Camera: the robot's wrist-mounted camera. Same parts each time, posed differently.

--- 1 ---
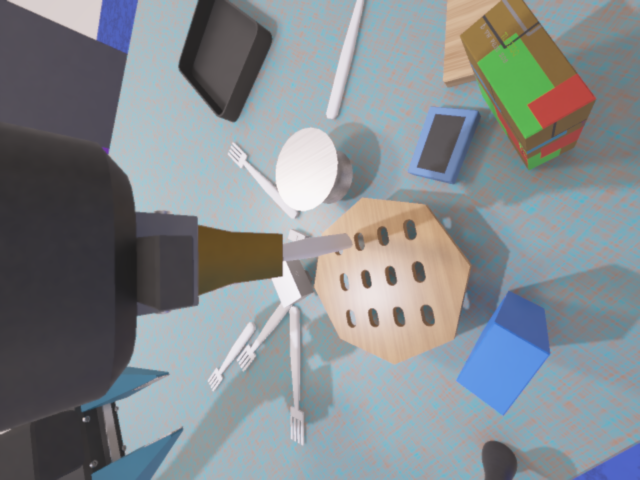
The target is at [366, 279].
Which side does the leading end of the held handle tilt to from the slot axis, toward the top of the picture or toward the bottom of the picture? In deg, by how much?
4.8° up

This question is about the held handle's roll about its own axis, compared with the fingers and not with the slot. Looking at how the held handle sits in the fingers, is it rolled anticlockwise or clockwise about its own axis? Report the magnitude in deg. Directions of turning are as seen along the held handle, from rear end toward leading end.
28.8° anticlockwise

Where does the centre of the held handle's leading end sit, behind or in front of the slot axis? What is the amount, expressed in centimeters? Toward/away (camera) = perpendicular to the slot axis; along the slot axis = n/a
0.55 cm behind
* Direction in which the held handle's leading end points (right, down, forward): [0.48, -0.09, 0.87]

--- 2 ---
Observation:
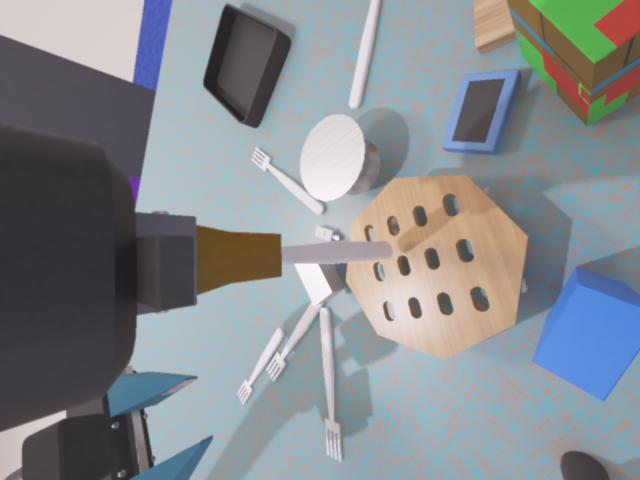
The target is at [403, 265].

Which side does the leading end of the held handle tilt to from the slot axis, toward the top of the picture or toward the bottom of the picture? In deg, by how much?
0.0°

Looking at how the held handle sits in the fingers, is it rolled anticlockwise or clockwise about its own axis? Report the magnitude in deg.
16.8° anticlockwise

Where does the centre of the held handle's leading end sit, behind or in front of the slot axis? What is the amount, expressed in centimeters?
0.50 cm behind
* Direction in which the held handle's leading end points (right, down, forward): [0.73, -0.02, 0.68]

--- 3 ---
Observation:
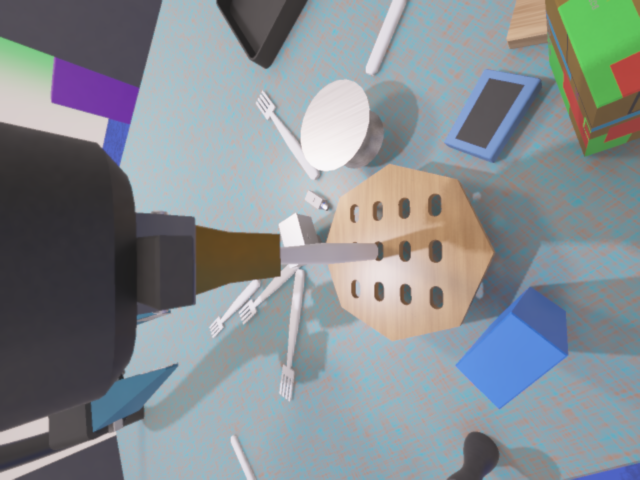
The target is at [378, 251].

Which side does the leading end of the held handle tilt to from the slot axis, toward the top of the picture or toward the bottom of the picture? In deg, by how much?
0.0°

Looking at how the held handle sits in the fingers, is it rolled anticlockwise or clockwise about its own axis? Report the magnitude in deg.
0.0°

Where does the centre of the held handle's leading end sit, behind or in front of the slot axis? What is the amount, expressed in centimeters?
0.00 cm
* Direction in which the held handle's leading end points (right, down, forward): [0.65, 0.00, 0.76]

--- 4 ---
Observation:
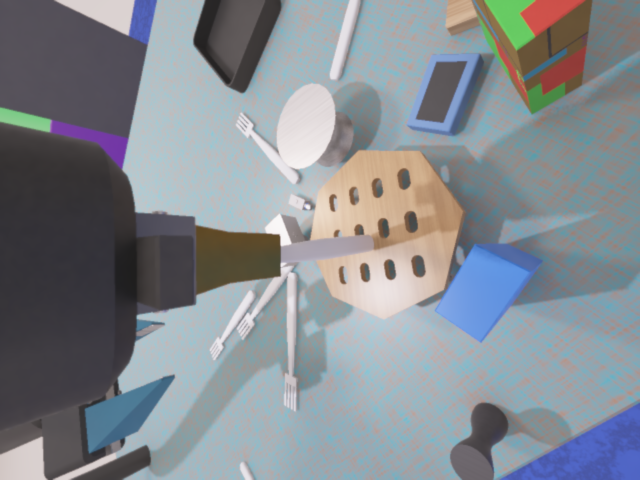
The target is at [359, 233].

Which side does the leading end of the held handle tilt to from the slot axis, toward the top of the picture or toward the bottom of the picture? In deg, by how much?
3.6° up

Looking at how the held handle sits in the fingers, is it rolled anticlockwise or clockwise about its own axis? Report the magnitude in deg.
9.6° anticlockwise

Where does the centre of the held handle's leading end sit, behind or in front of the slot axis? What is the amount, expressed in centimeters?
1.14 cm in front
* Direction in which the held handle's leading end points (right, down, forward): [0.62, -0.07, 0.78]
